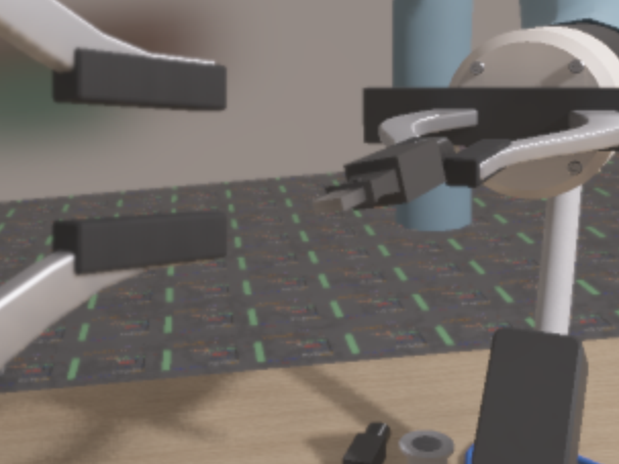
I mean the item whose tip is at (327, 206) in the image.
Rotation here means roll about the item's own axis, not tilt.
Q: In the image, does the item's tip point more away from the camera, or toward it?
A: toward
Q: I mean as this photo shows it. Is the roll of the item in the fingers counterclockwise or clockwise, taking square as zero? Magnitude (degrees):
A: counterclockwise, 12°
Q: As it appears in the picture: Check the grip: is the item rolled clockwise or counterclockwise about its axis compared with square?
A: counterclockwise
